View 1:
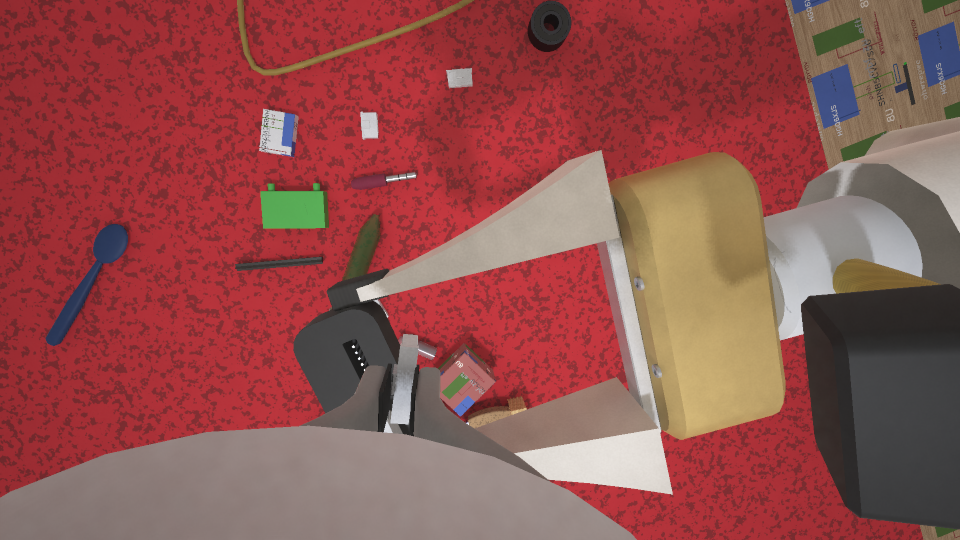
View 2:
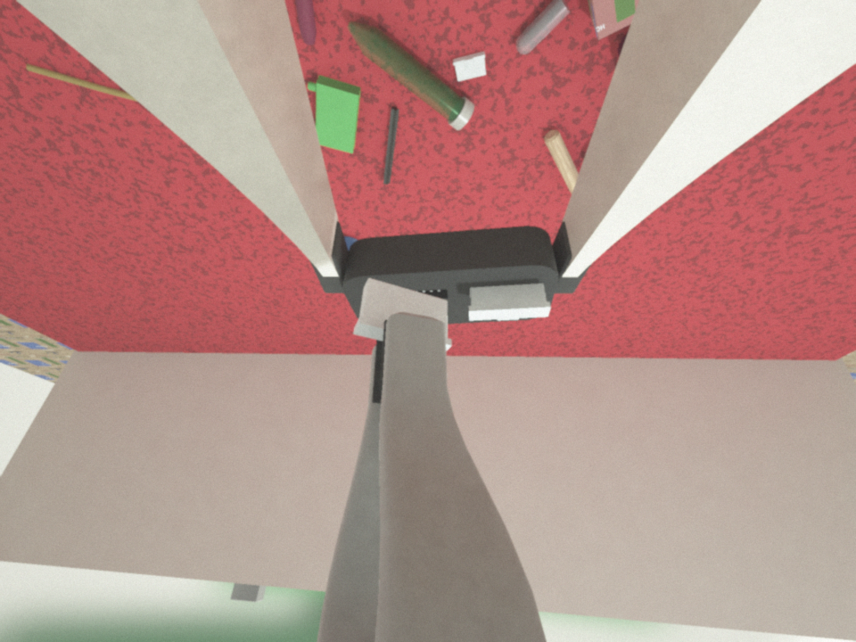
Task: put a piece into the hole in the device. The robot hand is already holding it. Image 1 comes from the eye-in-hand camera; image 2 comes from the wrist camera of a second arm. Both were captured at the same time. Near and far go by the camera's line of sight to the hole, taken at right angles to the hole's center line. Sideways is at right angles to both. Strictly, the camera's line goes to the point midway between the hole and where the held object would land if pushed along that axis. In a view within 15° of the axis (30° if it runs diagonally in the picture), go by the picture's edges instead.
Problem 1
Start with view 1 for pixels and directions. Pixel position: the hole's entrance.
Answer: (362, 369)
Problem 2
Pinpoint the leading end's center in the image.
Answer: (406, 366)
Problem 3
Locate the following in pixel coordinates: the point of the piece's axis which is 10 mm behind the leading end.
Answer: (405, 379)
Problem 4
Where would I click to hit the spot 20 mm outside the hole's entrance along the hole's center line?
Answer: (349, 395)
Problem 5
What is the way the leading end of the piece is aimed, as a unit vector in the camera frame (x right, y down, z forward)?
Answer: [-0.14, -0.15, 0.98]
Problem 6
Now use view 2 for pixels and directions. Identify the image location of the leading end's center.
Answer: (406, 294)
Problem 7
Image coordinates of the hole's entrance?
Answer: (412, 295)
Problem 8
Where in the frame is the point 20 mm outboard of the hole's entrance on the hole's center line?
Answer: (410, 350)
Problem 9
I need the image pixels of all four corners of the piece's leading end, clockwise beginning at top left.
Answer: (368, 277), (447, 299), (440, 309), (363, 288)
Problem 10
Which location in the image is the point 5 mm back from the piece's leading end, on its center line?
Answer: (405, 308)
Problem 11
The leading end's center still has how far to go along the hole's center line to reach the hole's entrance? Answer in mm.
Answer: 12 mm
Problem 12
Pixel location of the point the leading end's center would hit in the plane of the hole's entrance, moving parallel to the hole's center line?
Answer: (408, 261)
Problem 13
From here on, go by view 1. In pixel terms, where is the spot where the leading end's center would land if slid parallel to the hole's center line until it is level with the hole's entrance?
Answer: (409, 353)
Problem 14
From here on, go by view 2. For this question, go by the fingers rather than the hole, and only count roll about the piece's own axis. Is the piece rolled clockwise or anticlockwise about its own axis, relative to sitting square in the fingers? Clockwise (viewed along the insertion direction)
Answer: clockwise
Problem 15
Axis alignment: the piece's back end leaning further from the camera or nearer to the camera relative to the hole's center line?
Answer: nearer
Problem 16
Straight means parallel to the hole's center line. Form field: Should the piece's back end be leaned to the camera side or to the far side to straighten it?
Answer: The back end should be leaned 3° to the far side.
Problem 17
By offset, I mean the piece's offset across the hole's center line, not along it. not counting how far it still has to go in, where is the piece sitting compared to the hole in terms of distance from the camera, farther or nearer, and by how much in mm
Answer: nearer, 18 mm
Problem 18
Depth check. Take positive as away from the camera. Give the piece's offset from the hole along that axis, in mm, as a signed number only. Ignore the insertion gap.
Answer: -18
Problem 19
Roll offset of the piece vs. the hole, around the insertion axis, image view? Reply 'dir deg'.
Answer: cw 31
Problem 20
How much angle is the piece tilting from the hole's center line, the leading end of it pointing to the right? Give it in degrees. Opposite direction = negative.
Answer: 0
